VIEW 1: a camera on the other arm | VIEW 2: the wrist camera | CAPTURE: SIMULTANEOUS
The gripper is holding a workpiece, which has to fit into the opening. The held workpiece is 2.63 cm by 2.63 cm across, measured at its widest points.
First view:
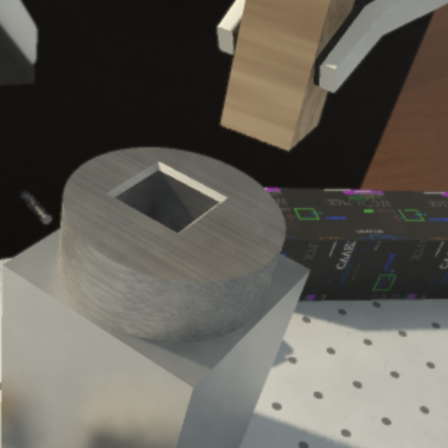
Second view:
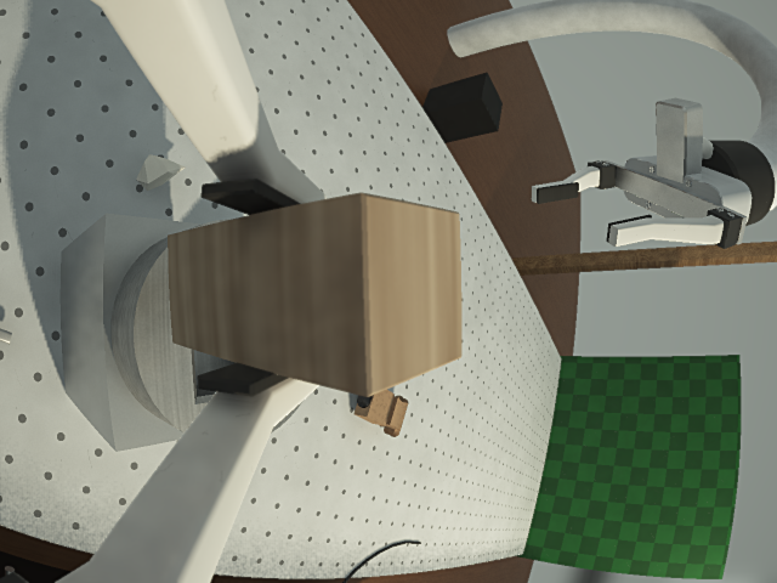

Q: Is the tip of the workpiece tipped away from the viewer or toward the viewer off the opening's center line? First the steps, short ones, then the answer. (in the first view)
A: If it were straight, the workpiece would be seen about 64° from end-on
It's seen about 66° from end-on
Its back end leans 66 - 64 = 2° away from the viewer, so its tip points toward the viewer
Final answer: Toward

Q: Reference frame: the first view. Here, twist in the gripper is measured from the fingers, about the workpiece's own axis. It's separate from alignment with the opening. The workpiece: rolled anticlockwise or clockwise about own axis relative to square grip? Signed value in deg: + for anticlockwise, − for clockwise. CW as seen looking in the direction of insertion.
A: 4

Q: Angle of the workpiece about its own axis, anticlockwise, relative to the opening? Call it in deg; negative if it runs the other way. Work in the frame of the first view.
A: 4

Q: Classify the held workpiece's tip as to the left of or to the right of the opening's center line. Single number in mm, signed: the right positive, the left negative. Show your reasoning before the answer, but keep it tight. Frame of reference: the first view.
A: Tip at [269, 125], opening at [168, 195]
Gap along the axis ≈ 29.9 mm
Pushed straight in, it lands at [249, 196]
Its miss has a component of 78.5 px to the right
Scale that way ≈ 2.65 px/mm
Offset = 78.5 / 2.65 = 29.6 mm
Final answer: 29.6

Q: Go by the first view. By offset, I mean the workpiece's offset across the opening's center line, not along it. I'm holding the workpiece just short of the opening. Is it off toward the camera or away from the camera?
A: It's off away from the camera.

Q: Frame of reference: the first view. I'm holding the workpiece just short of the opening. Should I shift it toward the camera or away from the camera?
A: I should shift it toward the camera.

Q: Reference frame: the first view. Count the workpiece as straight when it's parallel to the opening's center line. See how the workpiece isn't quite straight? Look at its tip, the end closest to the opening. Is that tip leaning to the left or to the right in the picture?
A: Right
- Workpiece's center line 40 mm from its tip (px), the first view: [298, 8]
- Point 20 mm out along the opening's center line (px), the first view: [177, 148]
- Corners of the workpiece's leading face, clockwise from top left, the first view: [222, 125], [253, 103], [315, 125], [287, 150]
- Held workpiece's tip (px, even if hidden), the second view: [213, 286]
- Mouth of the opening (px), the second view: [232, 352]
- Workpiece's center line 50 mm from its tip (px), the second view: [355, 289]
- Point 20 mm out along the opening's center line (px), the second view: [265, 357]
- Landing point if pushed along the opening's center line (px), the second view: [169, 290]

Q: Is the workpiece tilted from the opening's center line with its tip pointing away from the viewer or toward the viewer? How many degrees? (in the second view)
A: Away, 1°
